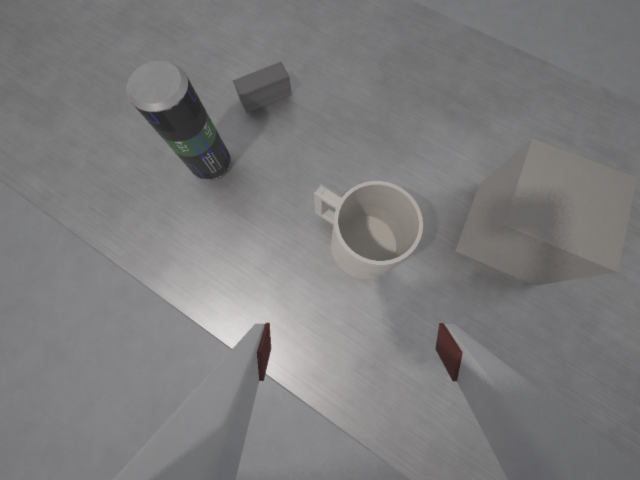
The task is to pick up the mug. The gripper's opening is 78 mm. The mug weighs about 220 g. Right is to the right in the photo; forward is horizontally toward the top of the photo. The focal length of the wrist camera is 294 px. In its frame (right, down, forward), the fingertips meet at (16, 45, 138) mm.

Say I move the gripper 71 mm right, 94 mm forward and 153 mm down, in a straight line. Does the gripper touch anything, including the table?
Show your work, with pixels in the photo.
Path of the gripper's tip: (353, 335) to (403, 235)
Height above the table: 195 mm to 42 mm
After 135 mm, a finger hits the mug at (350, 252).
Answer: Yes
